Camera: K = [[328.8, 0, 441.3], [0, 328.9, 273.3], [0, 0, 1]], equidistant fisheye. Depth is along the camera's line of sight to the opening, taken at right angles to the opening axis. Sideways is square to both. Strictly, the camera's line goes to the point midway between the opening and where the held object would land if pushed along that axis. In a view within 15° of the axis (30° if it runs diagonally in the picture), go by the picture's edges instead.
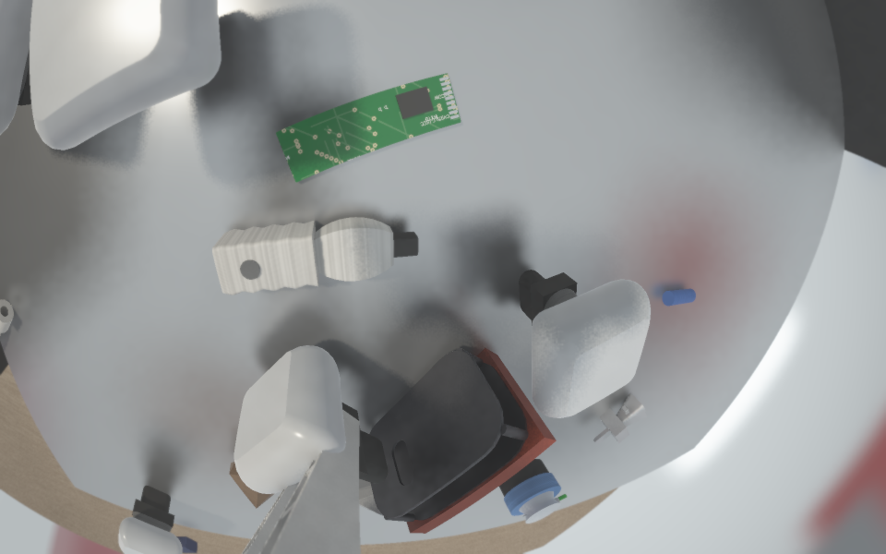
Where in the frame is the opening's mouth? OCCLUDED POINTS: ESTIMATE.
[402, 462]
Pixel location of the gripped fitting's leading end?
[377, 460]
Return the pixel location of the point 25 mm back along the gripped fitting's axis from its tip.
[339, 445]
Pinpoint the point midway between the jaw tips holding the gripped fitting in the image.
[334, 435]
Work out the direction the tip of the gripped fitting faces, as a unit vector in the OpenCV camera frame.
[0.58, 0.62, 0.52]
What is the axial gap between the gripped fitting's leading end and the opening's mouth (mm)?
12.7
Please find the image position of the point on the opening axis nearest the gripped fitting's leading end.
[382, 457]
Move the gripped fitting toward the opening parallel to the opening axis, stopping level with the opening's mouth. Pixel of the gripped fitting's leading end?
[396, 465]
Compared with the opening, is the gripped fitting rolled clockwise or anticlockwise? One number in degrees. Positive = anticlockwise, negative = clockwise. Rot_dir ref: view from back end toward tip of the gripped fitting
-1
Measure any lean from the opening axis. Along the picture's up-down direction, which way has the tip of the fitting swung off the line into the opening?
Downward
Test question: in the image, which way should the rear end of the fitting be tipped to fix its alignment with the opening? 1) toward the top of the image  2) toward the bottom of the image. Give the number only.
2
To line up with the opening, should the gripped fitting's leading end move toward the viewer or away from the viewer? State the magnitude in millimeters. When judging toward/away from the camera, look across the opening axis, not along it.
4.1 mm toward
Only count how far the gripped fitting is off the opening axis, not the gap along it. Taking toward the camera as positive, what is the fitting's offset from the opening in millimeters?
-4.1 mm
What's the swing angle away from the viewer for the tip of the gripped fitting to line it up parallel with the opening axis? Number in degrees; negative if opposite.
-7
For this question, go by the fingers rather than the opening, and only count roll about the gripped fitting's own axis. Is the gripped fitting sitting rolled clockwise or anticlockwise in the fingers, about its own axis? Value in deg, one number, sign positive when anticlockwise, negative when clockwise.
-9
